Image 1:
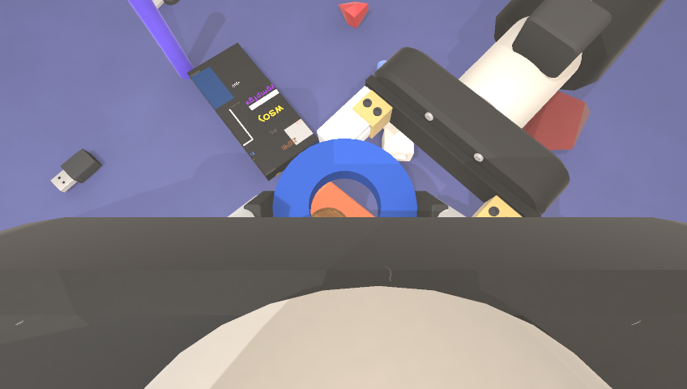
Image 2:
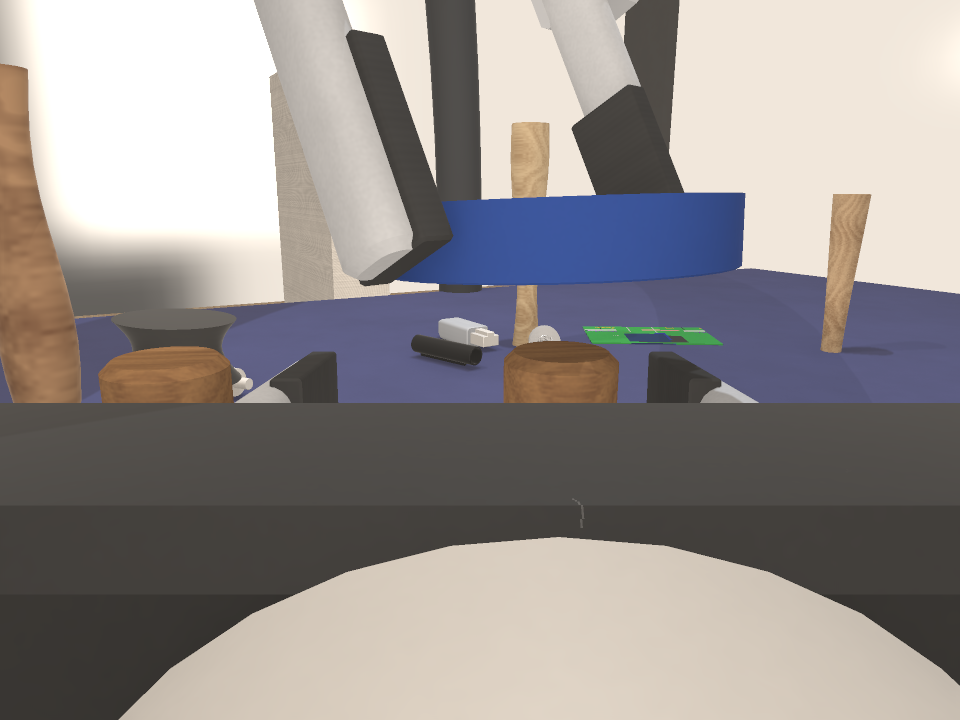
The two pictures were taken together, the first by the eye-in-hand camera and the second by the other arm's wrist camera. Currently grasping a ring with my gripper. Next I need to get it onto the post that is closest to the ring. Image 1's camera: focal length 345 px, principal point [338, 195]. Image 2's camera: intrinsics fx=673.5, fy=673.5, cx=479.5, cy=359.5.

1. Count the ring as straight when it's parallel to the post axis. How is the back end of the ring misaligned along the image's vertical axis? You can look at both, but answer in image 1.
Tilted down

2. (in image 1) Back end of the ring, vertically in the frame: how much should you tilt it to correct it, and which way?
3.1°, up

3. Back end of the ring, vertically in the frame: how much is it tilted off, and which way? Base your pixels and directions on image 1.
3.1°, down

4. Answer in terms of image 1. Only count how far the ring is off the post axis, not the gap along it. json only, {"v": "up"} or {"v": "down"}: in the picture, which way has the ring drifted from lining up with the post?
{"v": "up"}

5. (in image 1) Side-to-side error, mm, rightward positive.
8 mm
